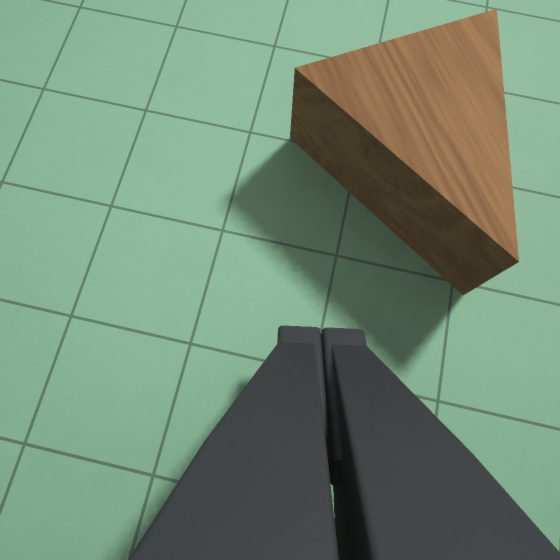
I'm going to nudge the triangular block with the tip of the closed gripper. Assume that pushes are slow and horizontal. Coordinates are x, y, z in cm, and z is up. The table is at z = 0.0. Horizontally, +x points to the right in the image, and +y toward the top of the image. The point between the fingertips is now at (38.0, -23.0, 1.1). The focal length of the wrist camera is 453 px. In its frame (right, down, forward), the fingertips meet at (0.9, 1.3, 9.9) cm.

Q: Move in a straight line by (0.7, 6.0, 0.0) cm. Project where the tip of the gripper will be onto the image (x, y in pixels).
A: (342, 105)

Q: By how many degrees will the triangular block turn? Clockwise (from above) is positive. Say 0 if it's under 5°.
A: 23
